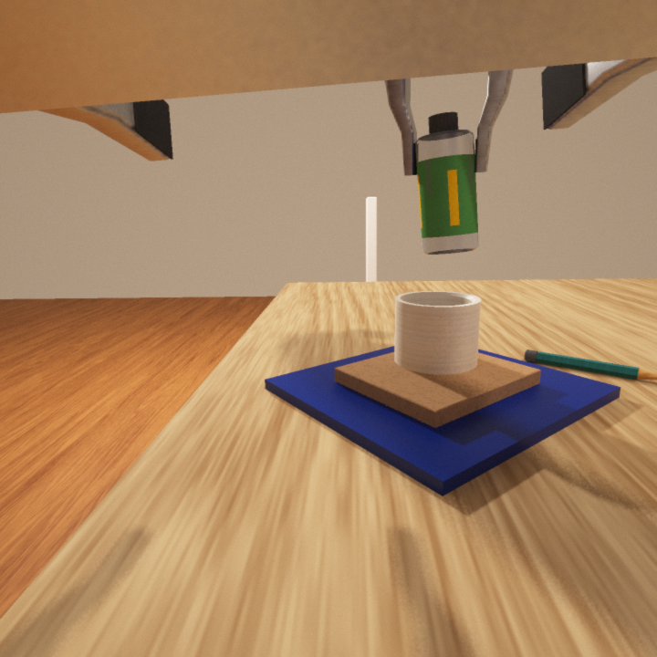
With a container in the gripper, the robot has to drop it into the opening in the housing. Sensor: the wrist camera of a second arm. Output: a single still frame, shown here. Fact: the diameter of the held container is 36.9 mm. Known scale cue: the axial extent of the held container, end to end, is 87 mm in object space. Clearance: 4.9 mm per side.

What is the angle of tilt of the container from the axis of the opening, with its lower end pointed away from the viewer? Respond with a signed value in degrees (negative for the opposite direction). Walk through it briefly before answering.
If it were straight, the container would be seen about 85° from end-on
It's seen about 86° from end-on
Its upper end leans 86 - 85 = 1° away from the viewer, so its lower end points toward the viewer
Answer: -1

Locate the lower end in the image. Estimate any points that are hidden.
[450, 251]

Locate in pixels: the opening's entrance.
[437, 298]

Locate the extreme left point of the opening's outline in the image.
[403, 297]

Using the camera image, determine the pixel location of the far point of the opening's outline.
[438, 292]

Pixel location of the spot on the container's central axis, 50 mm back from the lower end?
[446, 175]

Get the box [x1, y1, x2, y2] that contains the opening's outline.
[403, 292, 472, 305]

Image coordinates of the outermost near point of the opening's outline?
[436, 305]

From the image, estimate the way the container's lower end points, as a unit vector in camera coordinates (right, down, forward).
[0.11, 0.97, 0.20]

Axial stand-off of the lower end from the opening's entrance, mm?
31.6 mm

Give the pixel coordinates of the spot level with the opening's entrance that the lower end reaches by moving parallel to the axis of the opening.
[448, 297]
